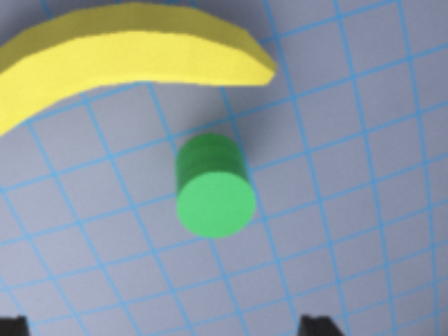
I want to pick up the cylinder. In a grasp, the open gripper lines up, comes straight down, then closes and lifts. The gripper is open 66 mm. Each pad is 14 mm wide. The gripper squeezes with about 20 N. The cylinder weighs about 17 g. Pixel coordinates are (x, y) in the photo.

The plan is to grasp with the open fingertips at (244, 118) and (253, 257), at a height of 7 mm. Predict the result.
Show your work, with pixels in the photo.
Way in: clear.
The fingers overlap it by 23 mm from their tips.
They meet a corner or a slope.
That's too steep for friction to hold.
Answer: It slips out as the fingers close.
